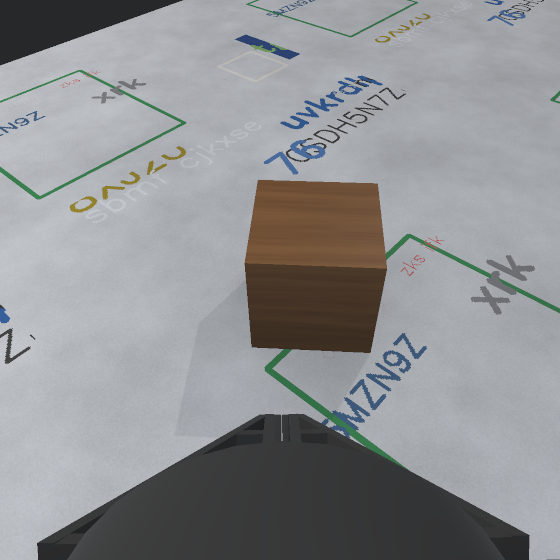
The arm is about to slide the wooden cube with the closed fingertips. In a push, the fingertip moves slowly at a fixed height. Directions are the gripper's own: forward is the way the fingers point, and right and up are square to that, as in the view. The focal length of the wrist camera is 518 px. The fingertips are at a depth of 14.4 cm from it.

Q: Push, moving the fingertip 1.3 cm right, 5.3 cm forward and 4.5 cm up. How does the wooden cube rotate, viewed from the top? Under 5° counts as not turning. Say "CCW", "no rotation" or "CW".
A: no rotation

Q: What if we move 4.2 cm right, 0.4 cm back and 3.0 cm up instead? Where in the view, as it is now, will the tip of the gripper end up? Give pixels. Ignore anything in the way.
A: (437, 333)
